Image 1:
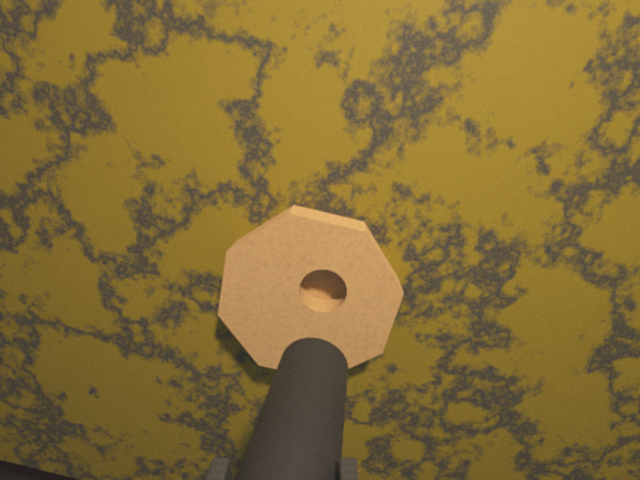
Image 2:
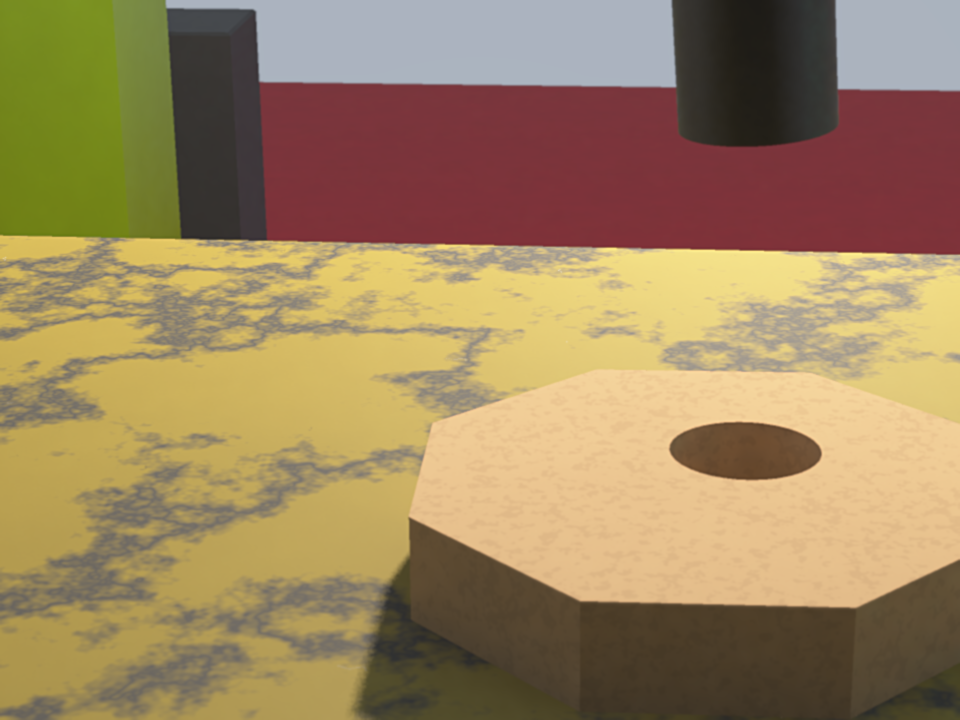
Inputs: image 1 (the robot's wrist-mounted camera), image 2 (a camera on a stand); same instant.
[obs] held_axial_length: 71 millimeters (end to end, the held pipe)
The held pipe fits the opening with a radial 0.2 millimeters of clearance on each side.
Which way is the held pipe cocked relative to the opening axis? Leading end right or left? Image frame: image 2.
Right

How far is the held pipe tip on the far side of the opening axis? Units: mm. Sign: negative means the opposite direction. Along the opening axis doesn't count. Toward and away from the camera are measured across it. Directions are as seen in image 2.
-1

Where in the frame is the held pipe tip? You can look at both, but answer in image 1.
(314,366)

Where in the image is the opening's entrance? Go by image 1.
(323,291)

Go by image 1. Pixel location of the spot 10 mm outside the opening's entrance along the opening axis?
(322,298)

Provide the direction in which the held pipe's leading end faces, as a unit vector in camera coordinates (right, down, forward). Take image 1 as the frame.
[0.14, -0.31, 0.94]

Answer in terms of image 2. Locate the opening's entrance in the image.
(745,450)

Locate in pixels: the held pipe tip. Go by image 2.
(758,126)

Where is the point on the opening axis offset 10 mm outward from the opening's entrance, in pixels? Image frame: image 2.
(746,408)

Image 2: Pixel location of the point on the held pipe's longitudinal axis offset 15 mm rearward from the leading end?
(755,56)

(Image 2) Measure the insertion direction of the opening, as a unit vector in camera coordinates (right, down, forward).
[0.01, 0.94, 0.35]

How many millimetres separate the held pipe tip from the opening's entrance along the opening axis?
74 mm

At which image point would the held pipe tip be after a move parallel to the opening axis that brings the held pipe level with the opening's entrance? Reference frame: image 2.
(746,452)

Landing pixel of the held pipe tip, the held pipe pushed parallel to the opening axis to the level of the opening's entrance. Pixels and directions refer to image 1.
(322,293)
